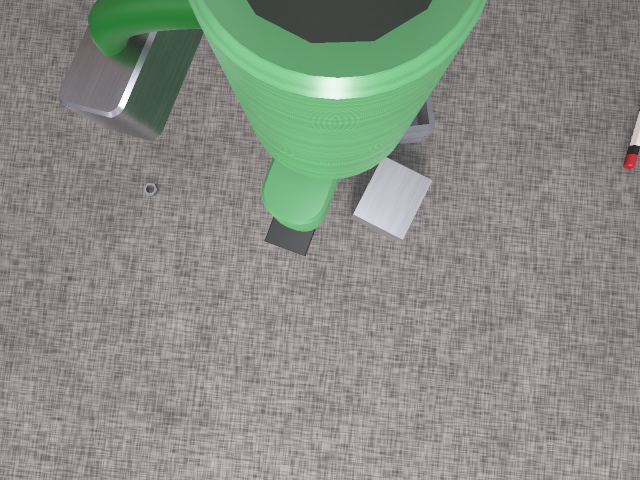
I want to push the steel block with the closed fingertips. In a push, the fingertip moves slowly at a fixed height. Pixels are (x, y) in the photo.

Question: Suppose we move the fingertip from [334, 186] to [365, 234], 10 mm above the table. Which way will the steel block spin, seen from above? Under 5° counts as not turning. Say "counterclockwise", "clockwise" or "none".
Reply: counterclockwise
